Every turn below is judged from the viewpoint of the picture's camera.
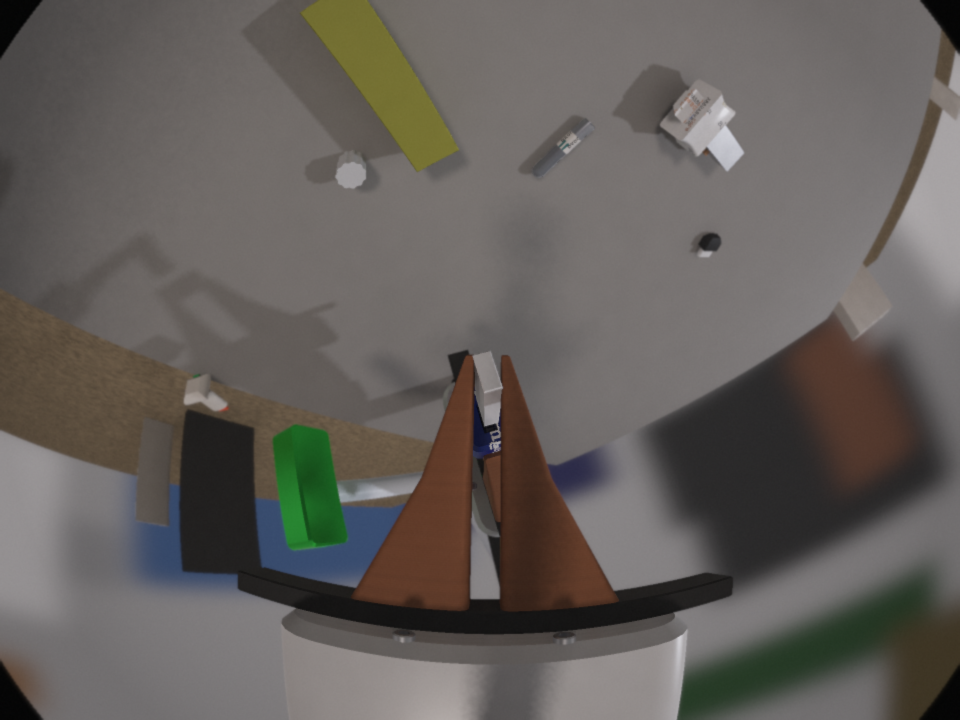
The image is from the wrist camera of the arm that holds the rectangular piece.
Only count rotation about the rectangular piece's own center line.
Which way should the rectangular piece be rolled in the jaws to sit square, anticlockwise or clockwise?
Clockwise
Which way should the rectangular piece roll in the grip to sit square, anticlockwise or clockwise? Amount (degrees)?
Clockwise, 17 deg
